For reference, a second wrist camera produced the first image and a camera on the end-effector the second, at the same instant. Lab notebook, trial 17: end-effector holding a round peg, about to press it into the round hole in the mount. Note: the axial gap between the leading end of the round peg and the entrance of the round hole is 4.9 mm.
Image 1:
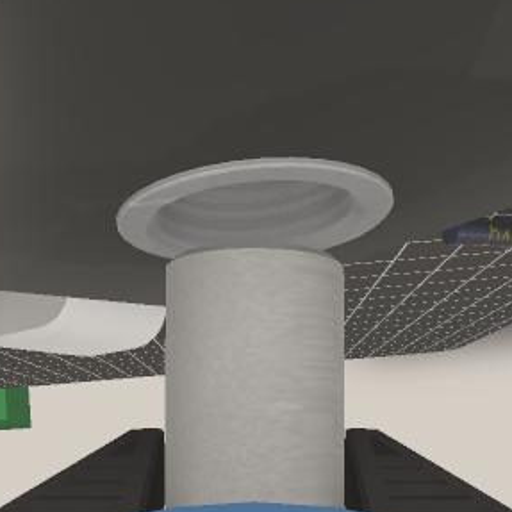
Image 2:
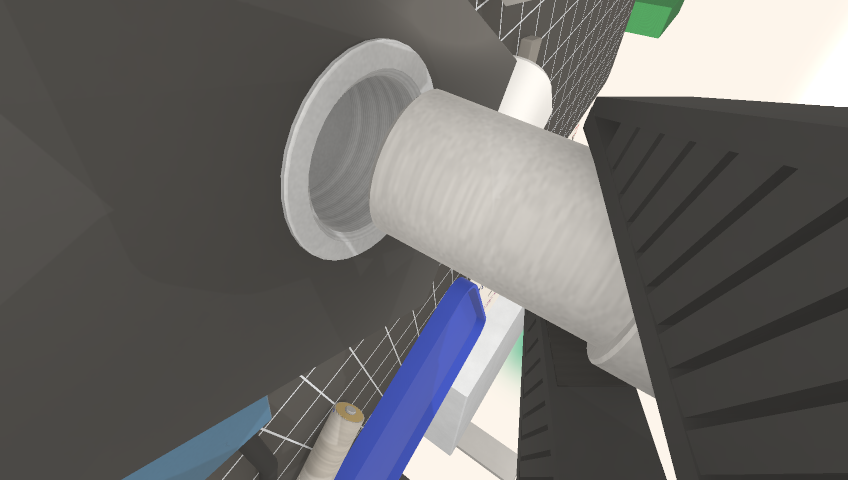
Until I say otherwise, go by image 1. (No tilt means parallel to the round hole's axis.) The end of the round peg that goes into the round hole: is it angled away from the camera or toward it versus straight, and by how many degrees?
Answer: Toward the camera, 2°
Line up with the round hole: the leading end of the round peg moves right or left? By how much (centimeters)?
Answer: Right, 0.07 cm
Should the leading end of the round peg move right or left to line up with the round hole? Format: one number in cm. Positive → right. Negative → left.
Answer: 0.07
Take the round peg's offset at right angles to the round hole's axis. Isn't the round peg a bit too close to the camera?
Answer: No
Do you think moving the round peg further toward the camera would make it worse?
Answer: No
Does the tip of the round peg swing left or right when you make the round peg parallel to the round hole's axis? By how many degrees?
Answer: Left, 5 degrees
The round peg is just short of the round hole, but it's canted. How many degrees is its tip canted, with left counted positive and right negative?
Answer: -5°
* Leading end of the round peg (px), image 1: (254, 263)
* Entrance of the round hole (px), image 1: (255, 224)
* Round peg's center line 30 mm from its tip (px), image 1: (254, 457)
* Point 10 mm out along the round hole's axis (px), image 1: (261, 290)
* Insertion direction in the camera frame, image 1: [-0.09, -0.99, 0.06]
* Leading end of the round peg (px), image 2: (409, 162)
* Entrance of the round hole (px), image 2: (376, 162)
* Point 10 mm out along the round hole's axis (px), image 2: (420, 182)
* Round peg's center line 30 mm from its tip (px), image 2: (563, 233)
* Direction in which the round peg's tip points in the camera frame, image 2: [-0.85, -0.45, 0.29]
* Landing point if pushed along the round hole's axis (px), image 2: (388, 153)
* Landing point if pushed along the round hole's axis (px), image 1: (251, 232)
